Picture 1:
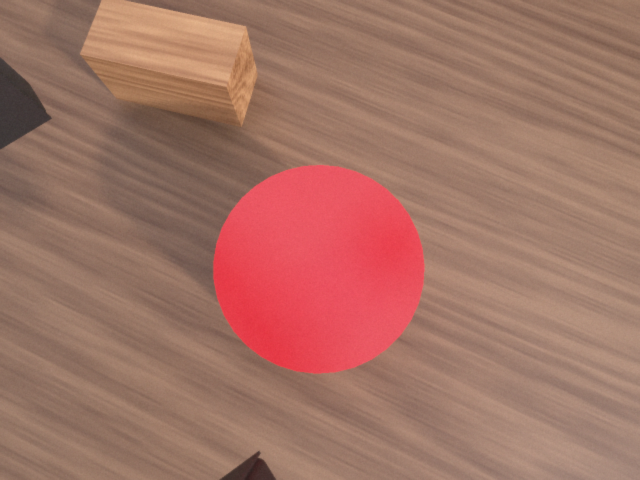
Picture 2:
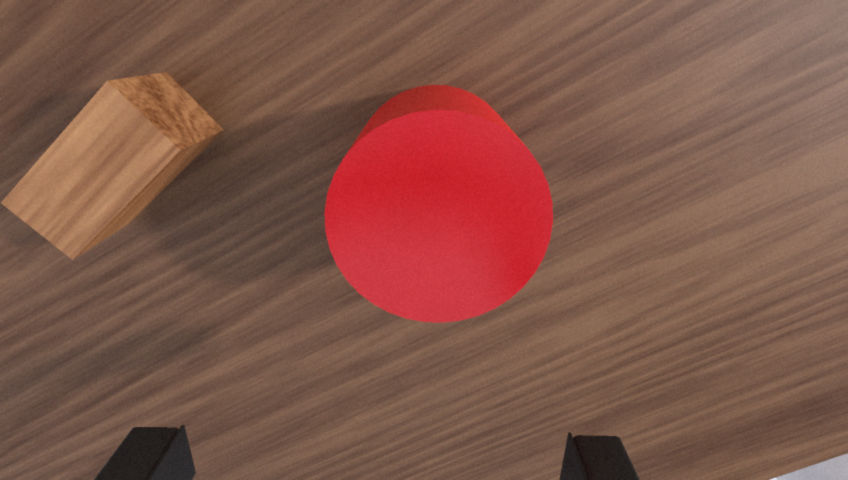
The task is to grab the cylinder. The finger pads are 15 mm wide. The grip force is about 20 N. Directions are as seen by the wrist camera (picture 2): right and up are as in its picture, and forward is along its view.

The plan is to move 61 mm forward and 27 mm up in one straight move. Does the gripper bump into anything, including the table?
No.

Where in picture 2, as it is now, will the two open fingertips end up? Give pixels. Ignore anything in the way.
(274, 301) and (515, 306)

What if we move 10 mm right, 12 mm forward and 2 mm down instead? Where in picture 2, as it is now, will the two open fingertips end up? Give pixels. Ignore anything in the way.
(250, 437) and (587, 443)

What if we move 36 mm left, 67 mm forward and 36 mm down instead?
(183, 467) and (416, 471)

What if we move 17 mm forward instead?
(221, 421) and (545, 427)

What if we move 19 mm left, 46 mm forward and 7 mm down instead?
(202, 409) and (465, 414)

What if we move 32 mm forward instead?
(242, 402) and (532, 408)

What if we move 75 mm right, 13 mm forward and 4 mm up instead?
(500, 412) and (833, 418)

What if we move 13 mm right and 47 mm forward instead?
(297, 387) and (560, 392)

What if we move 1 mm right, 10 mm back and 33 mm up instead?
(172, 318) and (583, 326)
